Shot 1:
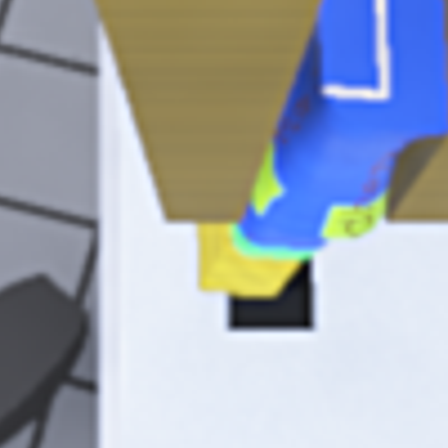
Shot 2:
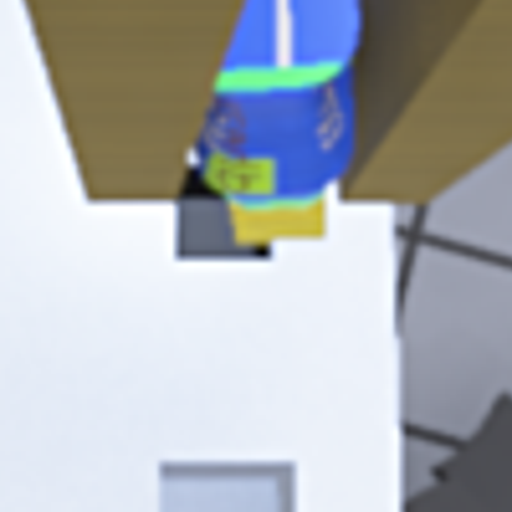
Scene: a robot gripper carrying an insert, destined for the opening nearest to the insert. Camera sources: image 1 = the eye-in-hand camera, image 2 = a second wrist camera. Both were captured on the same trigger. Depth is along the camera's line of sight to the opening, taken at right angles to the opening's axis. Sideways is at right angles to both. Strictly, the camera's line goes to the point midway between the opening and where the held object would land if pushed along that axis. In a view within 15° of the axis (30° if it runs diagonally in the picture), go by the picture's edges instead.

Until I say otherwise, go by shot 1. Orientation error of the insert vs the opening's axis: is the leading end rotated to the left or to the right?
left
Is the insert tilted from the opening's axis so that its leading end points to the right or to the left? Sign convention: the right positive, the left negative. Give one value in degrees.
-11
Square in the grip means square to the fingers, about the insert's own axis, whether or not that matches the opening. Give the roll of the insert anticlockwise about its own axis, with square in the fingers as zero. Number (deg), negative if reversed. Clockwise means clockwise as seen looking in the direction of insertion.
0
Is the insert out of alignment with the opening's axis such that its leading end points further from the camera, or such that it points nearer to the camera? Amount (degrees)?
0°
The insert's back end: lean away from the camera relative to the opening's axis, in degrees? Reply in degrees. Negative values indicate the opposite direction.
0
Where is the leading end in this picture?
(233, 258)
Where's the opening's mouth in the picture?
(270, 289)
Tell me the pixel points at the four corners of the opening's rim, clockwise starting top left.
(226, 250), (311, 249), (314, 329), (228, 329)
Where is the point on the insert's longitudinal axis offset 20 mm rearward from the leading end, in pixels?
(287, 177)
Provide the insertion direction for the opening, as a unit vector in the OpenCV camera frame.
[0.03, 0.27, 0.96]
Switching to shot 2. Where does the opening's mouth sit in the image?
(223, 211)
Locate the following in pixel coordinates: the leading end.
(280, 200)
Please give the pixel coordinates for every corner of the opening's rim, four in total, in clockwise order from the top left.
(174, 164), (271, 164), (273, 259), (175, 258)
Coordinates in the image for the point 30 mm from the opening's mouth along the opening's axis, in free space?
(278, 96)
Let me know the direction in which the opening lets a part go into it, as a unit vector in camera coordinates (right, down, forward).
[-0.03, 0.14, 0.99]
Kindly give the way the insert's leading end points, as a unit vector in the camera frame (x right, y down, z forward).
[0.16, 0.17, 0.97]
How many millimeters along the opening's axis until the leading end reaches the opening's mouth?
6 mm
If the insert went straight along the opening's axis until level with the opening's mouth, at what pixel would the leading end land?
(269, 220)
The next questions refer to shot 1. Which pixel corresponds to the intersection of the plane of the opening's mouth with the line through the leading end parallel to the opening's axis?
(230, 282)
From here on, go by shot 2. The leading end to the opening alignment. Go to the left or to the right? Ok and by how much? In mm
4 mm left
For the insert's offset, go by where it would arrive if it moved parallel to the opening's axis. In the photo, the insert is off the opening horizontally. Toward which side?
The right side
